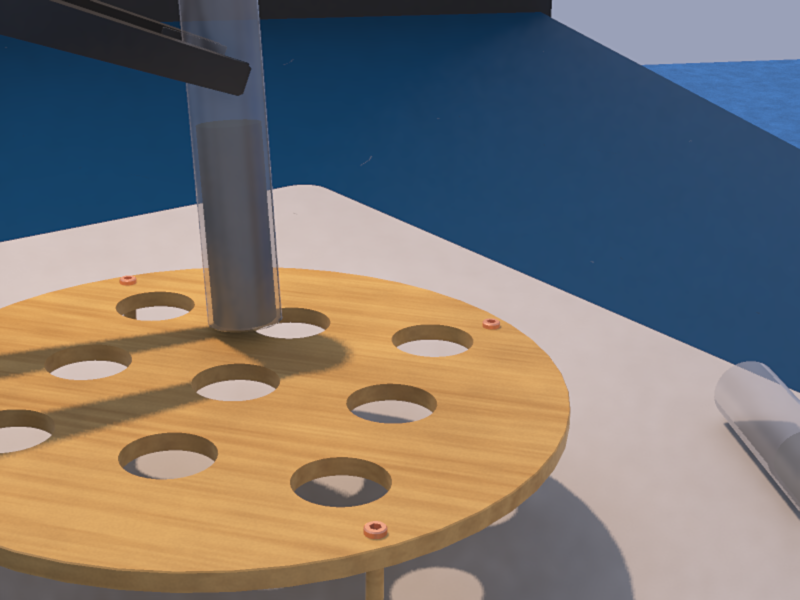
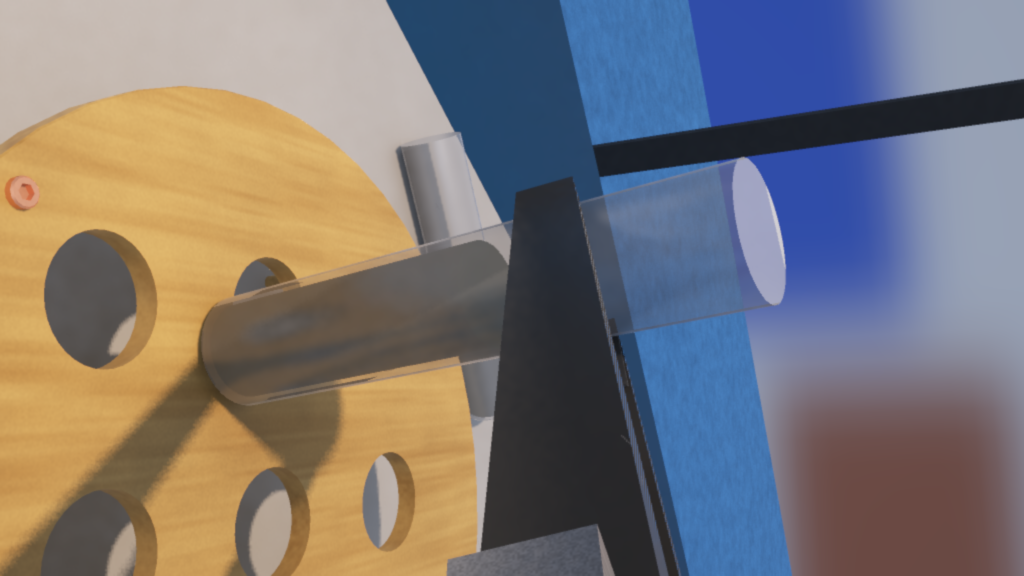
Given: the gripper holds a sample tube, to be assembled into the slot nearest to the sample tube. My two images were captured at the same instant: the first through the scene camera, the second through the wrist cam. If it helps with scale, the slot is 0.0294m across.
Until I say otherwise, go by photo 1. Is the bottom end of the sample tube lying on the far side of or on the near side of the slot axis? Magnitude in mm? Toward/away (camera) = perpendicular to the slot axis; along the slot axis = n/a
near side, 4 mm
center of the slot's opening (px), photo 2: [271, 313]
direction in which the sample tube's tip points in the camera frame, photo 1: [0.05, 0.97, 0.25]
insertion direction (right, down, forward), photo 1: [-0.02, 0.93, 0.37]

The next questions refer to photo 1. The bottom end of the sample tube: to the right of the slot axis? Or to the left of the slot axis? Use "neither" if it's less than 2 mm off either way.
left
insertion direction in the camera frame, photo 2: [-0.90, 0.08, 0.42]

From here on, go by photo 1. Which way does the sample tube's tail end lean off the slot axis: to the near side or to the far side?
far side

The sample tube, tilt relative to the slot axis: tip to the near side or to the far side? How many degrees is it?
near side, 7.8 deg
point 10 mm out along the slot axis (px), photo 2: [303, 310]
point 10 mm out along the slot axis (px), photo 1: [290, 297]
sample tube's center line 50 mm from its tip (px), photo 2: [404, 313]
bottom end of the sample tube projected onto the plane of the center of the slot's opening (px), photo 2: [235, 351]
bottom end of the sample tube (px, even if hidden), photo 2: [242, 351]
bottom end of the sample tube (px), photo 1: [245, 323]

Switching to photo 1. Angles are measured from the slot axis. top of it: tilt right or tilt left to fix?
right

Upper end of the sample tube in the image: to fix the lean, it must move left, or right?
right
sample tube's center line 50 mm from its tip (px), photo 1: [233, 186]
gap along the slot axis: 2 mm
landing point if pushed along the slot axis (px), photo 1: [245, 328]
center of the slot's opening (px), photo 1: [290, 322]

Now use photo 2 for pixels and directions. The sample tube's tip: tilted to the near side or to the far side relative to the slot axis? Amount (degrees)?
far side, 5.3 deg

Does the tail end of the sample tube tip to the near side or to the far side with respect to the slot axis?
near side
